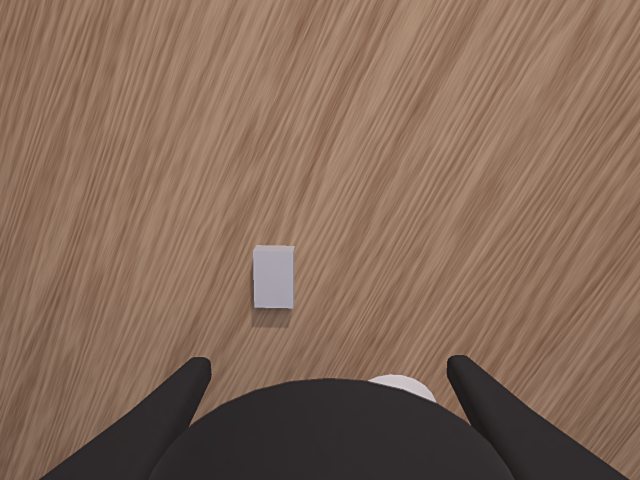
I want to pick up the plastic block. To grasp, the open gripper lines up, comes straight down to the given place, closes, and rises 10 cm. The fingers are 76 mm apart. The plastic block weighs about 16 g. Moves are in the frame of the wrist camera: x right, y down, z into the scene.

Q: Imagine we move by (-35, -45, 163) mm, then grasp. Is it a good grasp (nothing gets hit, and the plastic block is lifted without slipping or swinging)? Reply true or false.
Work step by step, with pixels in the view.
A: Open fingertips: (219, 235) and (327, 234)
Their height above the table: 5 mm
Way in: clear.
Between the pads: nothing. They close 4 mm to the side of it.
Answer: false

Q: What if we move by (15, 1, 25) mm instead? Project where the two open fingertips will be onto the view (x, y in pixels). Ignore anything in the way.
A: (266, 351) and (466, 350)

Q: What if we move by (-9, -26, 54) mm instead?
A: (221, 275) and (390, 273)

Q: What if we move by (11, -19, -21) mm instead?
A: (231, 322) and (510, 320)

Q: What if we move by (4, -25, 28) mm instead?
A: (239, 282) and (436, 280)

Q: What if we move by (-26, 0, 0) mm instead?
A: (132, 368) and (367, 367)

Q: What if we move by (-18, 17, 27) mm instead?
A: (183, 391) and (380, 390)

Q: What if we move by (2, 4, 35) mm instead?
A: (237, 351) and (425, 350)

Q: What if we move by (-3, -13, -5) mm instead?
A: (197, 330) and (442, 328)
